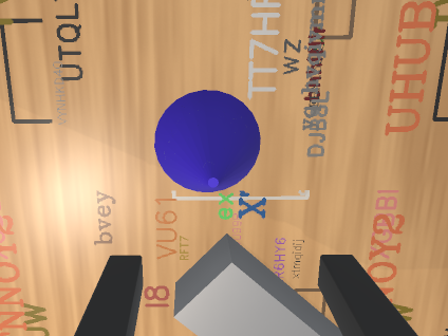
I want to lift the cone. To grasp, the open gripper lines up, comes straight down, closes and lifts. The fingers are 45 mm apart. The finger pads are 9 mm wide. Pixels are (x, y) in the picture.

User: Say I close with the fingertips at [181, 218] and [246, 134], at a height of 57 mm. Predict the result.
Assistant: It's held firmly, and lifts cleanly.
